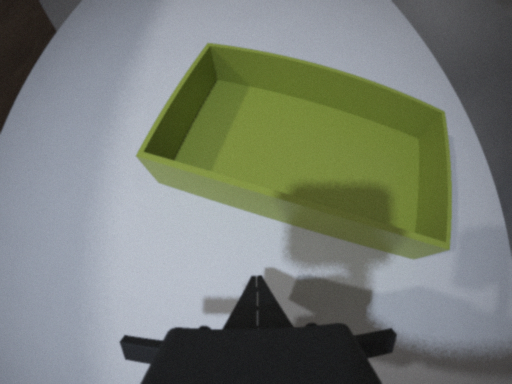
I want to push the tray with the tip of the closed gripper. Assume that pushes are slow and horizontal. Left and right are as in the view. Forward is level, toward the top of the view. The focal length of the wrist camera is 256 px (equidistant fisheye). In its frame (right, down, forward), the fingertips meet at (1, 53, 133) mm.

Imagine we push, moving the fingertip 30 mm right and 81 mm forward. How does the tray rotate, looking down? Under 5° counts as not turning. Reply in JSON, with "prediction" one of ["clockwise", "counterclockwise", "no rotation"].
{"prediction": "no rotation"}

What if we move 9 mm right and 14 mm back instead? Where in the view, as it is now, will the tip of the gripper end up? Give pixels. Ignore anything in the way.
(273, 313)

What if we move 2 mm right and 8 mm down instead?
(260, 288)

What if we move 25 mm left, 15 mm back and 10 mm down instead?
(214, 313)
